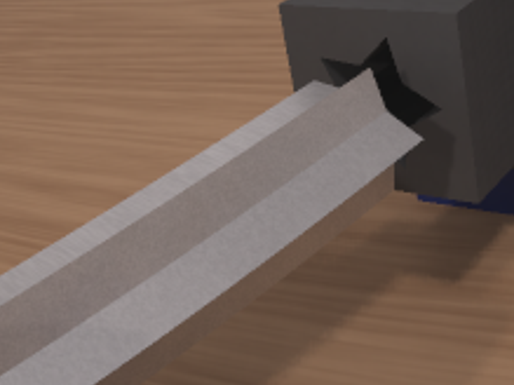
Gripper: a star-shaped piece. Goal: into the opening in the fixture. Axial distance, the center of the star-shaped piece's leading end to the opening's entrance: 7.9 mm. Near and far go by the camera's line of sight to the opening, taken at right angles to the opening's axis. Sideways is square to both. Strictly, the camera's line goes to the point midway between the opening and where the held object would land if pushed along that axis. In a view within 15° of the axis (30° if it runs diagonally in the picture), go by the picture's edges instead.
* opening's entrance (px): (376,102)
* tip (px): (365,126)
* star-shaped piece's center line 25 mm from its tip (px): (248,209)
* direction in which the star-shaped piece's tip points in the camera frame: [0.67, -0.33, 0.66]
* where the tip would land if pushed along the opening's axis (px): (392,105)
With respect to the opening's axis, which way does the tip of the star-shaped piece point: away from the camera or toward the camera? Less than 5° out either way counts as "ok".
toward
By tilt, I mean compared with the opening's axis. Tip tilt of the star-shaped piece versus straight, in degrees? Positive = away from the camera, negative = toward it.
-9°
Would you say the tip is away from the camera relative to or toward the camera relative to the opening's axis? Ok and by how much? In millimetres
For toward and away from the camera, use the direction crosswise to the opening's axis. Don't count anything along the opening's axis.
2.3 mm toward
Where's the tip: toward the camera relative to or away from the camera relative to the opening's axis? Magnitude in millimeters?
2.3 mm toward
